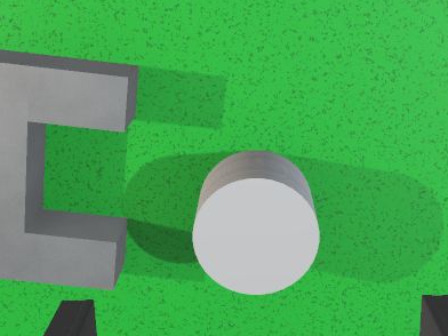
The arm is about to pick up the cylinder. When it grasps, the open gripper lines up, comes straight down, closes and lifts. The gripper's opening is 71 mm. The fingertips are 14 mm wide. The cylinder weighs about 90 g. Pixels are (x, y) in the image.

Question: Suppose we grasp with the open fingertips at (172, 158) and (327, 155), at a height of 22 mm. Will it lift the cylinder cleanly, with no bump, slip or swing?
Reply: No
